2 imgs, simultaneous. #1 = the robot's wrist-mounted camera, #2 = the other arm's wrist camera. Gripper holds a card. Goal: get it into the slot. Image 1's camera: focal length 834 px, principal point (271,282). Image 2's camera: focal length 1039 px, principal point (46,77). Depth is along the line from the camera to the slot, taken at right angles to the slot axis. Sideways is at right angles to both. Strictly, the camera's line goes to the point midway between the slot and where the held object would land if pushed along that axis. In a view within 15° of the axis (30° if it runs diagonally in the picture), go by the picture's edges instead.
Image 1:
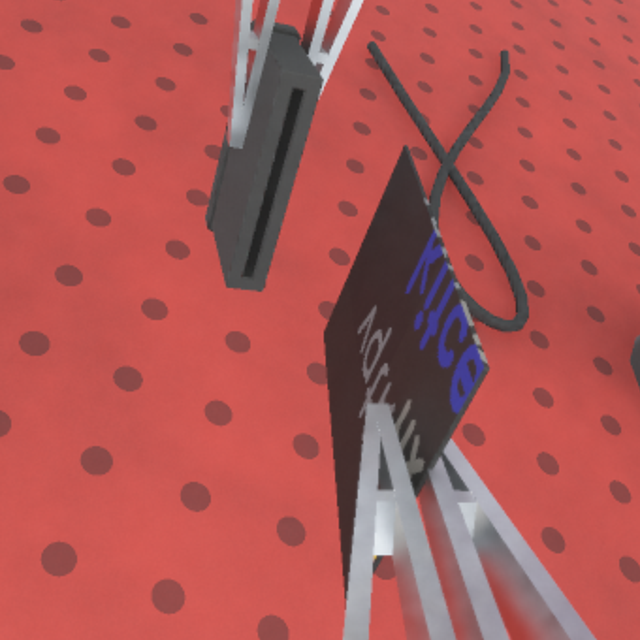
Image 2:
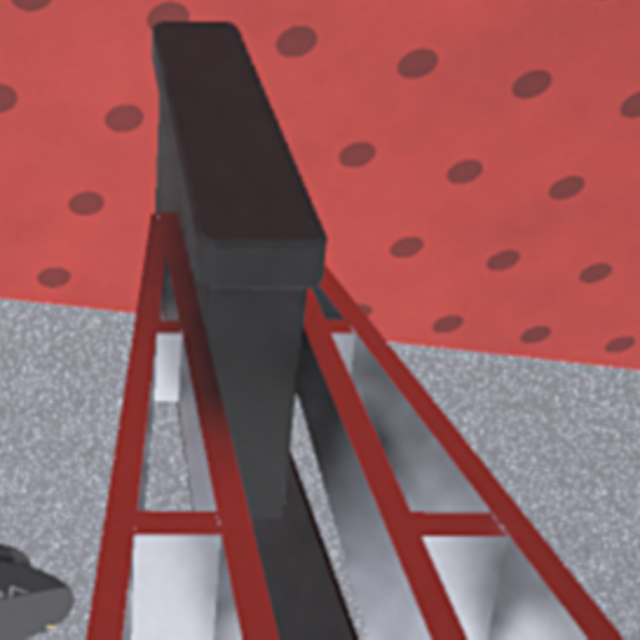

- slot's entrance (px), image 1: (271,190)
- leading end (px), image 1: (362,244)
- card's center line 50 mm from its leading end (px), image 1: (385,366)
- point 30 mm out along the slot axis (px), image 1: (293,246)
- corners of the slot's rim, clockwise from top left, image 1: (293,89), (304,91), (252,278), (242,277)
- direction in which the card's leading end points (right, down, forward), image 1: [0.01, -0.50, 0.86]
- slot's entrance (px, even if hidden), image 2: (206,353)
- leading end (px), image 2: (308,502)
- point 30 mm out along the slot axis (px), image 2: (196,500)
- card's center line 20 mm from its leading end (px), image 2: (275,589)
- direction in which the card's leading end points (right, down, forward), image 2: [0.18, -0.90, -0.40]
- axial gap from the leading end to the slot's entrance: 28 mm
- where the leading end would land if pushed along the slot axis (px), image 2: (325,362)
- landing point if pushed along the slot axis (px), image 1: (335,192)

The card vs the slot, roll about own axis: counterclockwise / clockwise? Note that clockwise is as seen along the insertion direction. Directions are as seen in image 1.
clockwise

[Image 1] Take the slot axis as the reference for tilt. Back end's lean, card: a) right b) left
b

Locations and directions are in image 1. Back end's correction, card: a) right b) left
a

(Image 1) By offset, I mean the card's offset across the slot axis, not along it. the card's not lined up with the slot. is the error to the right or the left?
to the right

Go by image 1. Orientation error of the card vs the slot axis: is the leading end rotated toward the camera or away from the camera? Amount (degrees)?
away, 7°

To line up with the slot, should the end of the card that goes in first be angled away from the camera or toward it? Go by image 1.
toward

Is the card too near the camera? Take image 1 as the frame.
No

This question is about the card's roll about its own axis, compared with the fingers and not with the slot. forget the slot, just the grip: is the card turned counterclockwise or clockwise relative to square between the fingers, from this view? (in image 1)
clockwise
